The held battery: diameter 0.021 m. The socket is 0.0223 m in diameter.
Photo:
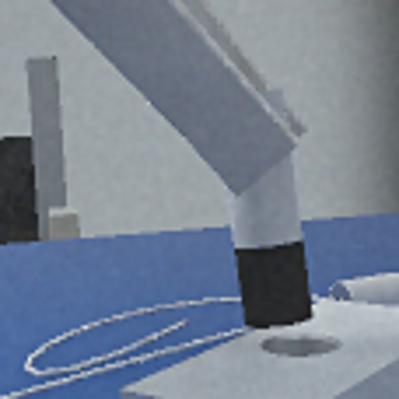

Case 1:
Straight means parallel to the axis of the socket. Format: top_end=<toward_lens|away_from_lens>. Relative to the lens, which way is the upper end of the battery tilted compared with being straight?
top_end=away_from_lens
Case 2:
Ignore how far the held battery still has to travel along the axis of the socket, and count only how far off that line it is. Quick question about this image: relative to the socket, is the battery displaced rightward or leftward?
It's displaced leftward.
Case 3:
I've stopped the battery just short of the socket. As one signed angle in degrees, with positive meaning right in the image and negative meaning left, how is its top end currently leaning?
-5°
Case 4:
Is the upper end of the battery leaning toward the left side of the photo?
Yes
